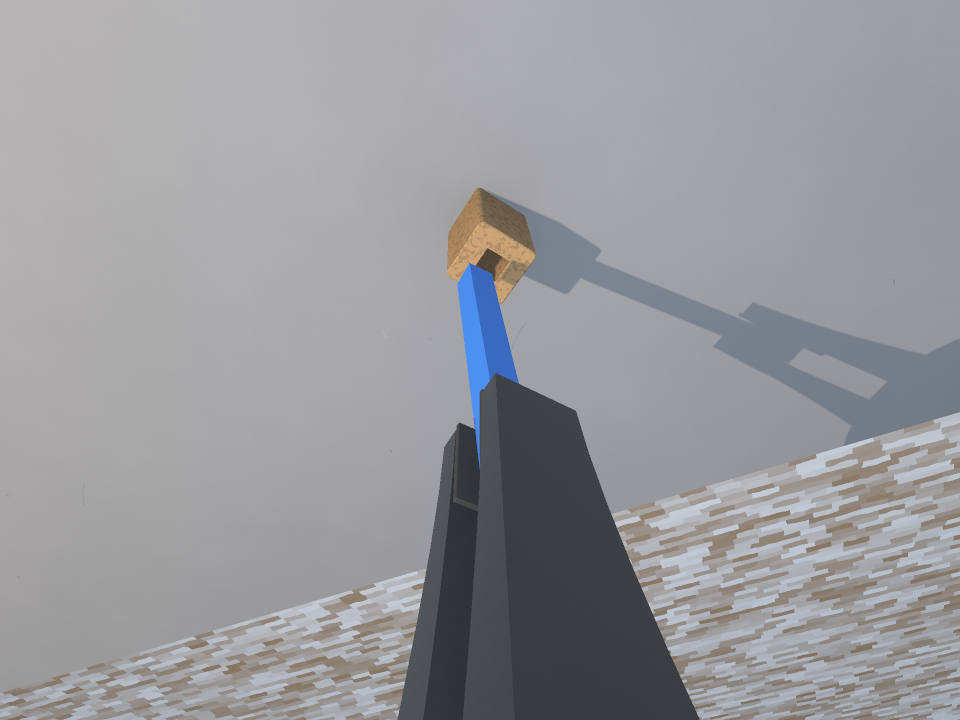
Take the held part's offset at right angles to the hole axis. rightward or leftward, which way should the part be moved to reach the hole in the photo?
rightward
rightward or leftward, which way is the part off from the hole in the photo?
leftward
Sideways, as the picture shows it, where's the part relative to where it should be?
Too far left
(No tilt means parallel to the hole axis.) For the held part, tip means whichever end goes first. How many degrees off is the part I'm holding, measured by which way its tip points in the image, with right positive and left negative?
-3°
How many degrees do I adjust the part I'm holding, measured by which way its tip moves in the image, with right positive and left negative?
3°
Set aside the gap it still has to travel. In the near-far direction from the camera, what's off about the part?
It's too near the camera.
